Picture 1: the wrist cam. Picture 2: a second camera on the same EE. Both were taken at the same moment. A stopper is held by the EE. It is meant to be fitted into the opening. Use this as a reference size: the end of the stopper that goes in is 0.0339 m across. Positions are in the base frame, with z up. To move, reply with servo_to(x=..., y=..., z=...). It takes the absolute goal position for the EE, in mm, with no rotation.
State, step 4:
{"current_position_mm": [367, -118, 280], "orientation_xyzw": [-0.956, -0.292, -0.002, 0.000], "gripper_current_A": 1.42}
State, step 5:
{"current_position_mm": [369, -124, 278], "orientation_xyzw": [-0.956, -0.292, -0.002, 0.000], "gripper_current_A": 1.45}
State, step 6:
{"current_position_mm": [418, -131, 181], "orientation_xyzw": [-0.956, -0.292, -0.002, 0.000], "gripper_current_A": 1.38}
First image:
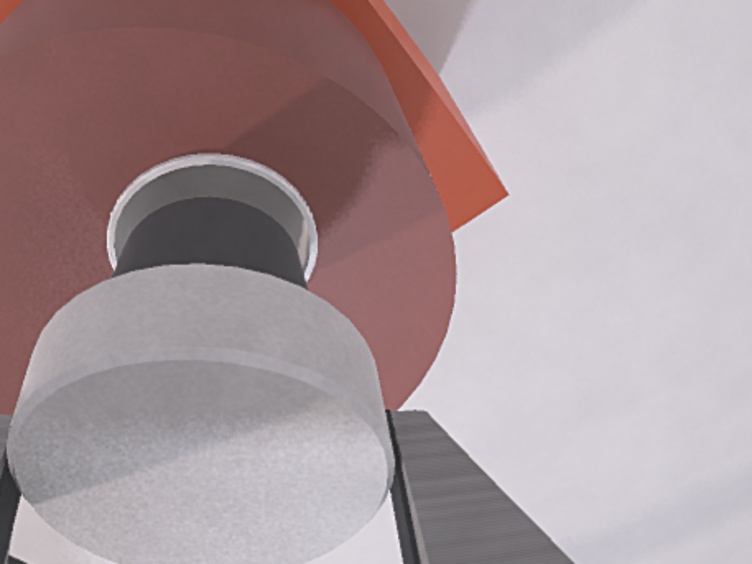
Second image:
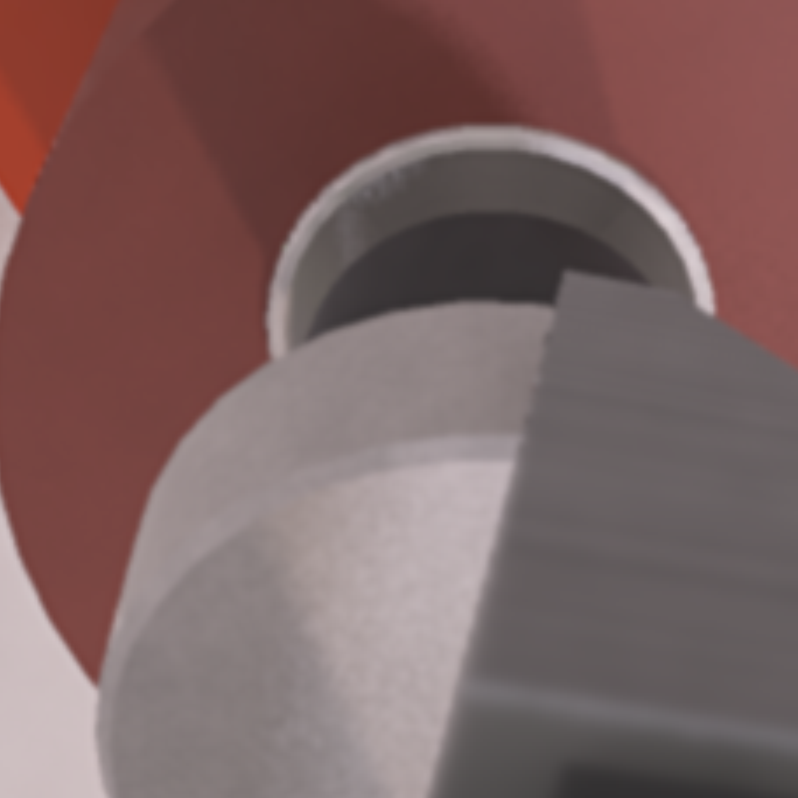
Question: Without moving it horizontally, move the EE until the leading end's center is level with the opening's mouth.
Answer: servo_to(x=418, y=-131, z=174)
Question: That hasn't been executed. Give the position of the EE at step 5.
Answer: [369, -124, 278]
